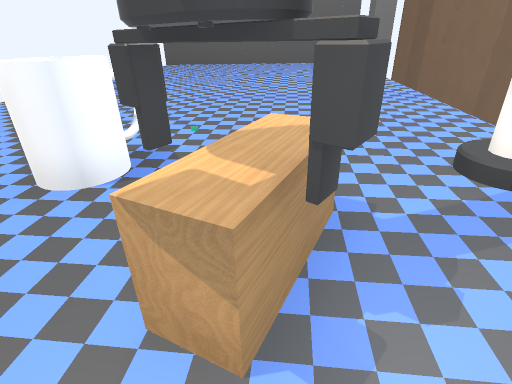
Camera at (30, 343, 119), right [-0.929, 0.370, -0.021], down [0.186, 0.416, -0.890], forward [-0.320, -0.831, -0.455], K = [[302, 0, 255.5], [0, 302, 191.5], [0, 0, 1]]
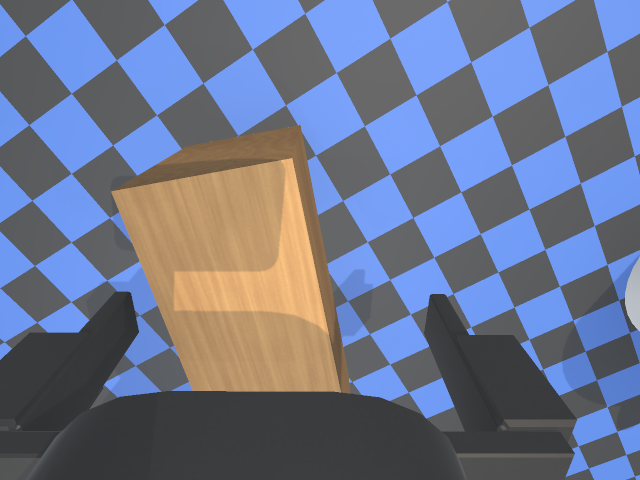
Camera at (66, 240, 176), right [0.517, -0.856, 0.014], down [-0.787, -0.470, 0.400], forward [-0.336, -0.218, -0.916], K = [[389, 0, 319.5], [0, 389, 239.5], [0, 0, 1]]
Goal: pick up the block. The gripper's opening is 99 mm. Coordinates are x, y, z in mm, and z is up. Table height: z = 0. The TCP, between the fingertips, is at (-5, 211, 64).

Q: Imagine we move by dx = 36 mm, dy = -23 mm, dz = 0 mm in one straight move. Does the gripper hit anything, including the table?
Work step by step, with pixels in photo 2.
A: Path of the gripper's tip: (282, 312) to (398, 261)
Height above the table: 64 mm to 64 mm
After 12 mm, a finger hits the block at (152, 287).
Answer: Yes.
